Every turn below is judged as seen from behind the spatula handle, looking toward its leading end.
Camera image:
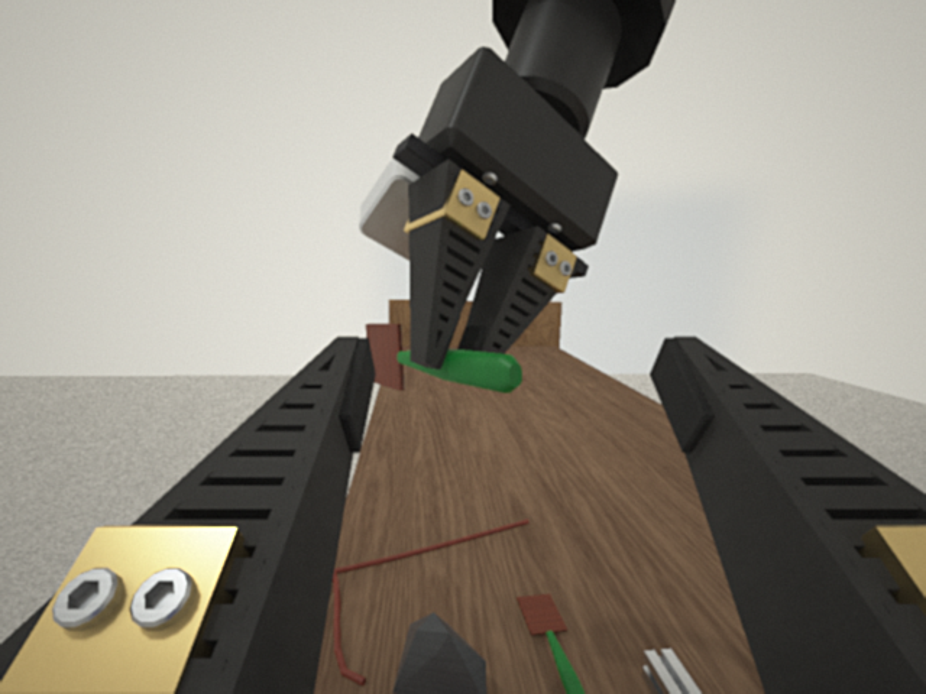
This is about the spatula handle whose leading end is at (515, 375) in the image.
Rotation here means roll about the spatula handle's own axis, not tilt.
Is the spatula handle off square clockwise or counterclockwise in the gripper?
clockwise
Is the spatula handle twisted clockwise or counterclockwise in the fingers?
clockwise
